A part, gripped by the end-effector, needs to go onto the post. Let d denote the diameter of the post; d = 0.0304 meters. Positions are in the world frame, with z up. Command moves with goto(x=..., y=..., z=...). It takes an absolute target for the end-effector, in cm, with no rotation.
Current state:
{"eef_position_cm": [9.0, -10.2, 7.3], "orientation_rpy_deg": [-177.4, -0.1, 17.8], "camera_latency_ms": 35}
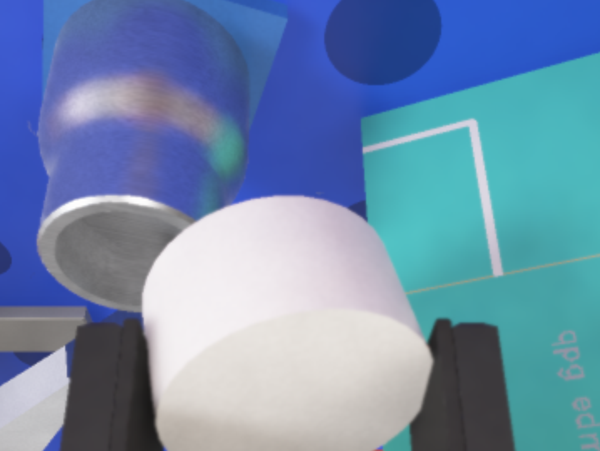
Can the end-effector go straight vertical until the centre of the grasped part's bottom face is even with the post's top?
goto(x=9.0, y=-10.2, z=5.7)
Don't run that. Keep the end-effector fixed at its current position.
goto(x=9.0, y=-10.2, z=7.3)
